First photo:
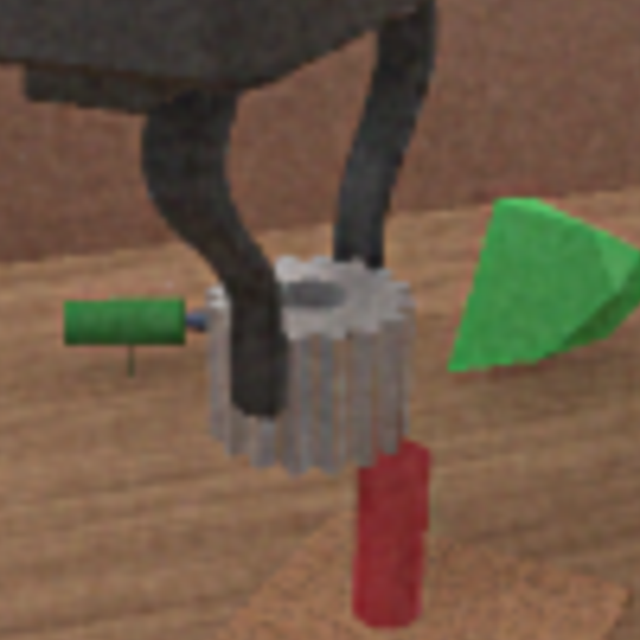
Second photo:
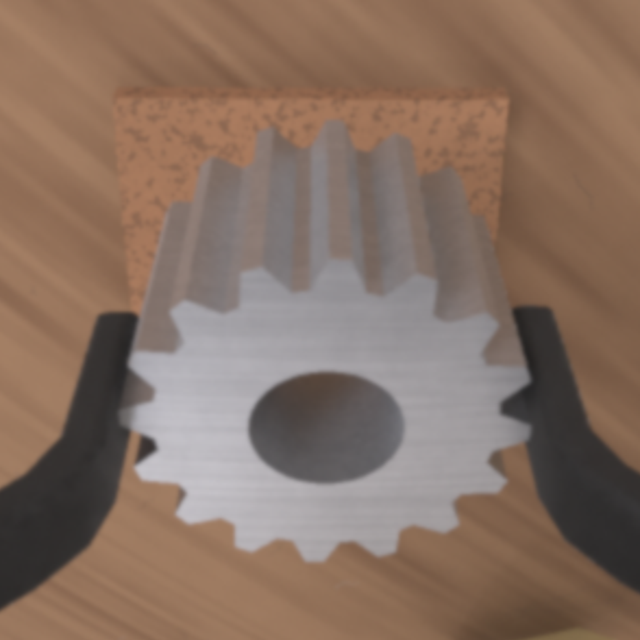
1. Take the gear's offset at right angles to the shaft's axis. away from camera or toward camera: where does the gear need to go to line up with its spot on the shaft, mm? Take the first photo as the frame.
toward camera, 9.3 mm

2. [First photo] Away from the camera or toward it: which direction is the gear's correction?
Toward the camera.

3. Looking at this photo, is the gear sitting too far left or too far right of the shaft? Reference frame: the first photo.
It's sitting too far left.

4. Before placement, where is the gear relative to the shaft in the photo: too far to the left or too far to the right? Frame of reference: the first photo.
It's too far to the left.

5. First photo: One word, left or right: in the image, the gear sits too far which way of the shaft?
left
